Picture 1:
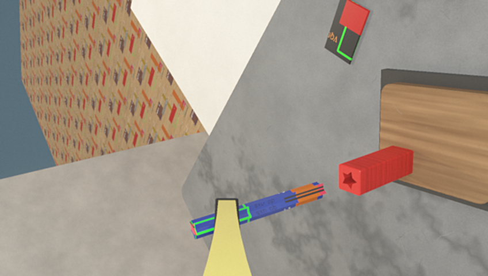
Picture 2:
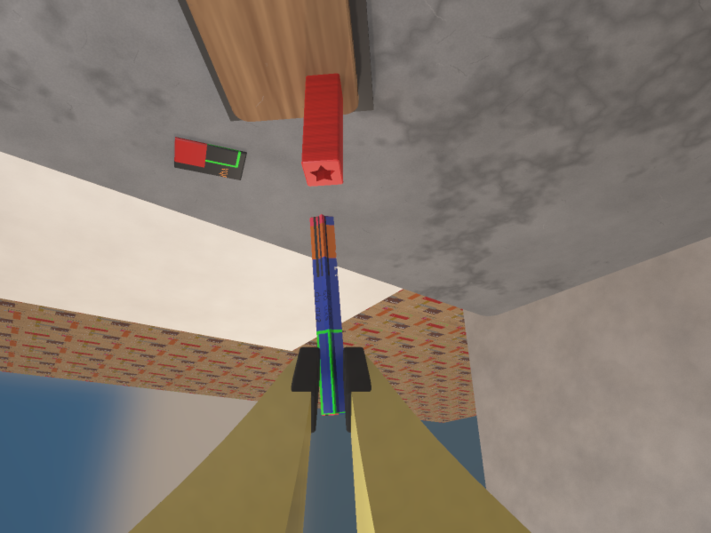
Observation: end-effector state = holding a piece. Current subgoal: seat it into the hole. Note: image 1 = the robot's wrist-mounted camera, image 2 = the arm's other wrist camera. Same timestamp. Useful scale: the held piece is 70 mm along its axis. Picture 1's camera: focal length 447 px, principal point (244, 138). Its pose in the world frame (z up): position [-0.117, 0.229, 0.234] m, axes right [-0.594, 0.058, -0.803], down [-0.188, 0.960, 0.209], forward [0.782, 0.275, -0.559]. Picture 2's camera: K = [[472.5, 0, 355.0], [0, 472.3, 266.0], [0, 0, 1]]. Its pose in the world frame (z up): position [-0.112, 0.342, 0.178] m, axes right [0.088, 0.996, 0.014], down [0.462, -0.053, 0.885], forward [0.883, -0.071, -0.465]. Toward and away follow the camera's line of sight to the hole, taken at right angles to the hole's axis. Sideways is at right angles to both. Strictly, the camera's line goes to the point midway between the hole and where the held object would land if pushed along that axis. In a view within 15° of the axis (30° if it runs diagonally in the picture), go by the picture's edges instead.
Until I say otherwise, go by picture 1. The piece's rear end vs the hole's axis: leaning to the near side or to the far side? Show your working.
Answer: If it were straight, the piece would be seen about 49° from end-on
It's seen about 60° from end-on
Its rear end leans 60 - 49 = 11° to the far side, so its leading end points to the near side
Final answer: far side
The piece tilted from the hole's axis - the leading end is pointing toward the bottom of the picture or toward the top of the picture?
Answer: down
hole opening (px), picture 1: (348, 179)
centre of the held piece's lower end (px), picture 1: (321, 189)
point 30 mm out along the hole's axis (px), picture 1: (308, 195)
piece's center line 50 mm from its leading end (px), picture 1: (232, 217)
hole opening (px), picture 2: (322, 174)
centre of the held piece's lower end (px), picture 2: (321, 218)
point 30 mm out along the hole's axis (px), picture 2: (321, 240)
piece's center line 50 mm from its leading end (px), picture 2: (330, 354)
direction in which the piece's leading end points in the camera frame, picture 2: [-0.08, -0.95, 0.29]
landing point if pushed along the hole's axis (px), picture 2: (322, 175)
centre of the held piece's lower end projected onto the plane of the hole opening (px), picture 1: (347, 179)
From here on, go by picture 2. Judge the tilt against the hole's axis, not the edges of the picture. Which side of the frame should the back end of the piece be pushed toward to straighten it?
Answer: Left
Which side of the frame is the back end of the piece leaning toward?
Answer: Right
